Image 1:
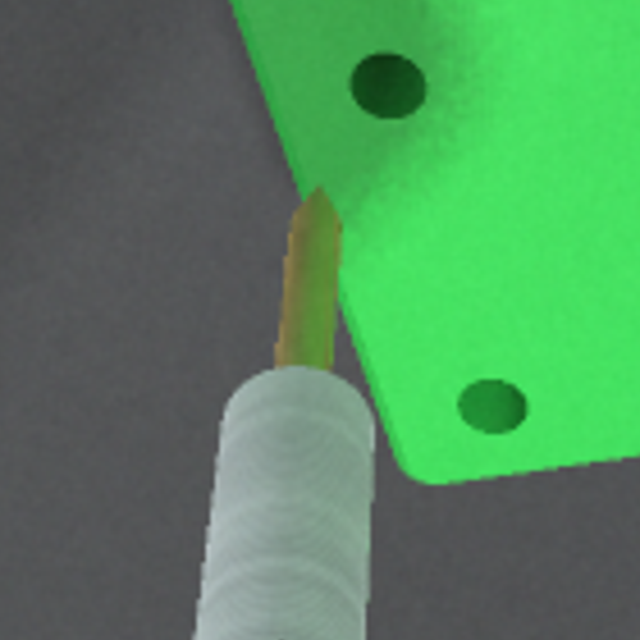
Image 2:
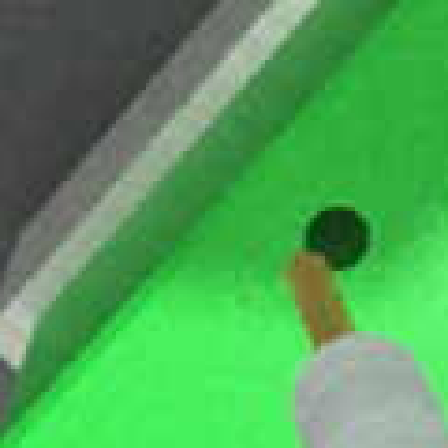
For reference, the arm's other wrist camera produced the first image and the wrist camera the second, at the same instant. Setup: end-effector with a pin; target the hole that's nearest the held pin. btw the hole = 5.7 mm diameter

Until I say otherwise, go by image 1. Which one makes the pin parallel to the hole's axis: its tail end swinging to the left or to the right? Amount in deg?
left, 4°
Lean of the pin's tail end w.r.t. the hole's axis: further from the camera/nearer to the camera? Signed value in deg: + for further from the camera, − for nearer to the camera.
-7
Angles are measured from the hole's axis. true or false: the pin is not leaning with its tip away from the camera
false
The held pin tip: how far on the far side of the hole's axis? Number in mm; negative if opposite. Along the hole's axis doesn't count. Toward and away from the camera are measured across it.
2.3
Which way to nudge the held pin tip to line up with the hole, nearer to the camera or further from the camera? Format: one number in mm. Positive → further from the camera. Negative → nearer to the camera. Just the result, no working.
-2.3
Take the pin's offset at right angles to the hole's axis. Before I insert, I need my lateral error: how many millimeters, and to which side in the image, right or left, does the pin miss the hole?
3.3 mm, left
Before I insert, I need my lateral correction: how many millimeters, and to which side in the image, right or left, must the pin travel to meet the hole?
3.3 mm, right
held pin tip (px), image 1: x=319, y=188
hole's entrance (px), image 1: x=388, y=86
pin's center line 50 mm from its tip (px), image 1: x=281, y=620
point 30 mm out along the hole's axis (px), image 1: x=336, y=333
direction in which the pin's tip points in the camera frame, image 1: [0.01, -0.60, 0.80]
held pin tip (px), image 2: x=299, y=253
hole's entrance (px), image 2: x=336, y=239
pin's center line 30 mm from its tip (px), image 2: x=356, y=393
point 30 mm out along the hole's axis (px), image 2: x=343, y=359
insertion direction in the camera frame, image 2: [0.12, -0.50, 0.86]
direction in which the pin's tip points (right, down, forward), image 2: [-0.02, -0.52, 0.86]
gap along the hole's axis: 11.3 mm
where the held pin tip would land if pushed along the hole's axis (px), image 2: x=299, y=213
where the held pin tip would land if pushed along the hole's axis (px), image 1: x=339, y=102
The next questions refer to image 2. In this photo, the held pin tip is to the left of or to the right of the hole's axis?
left
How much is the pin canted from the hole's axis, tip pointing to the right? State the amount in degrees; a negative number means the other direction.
-8
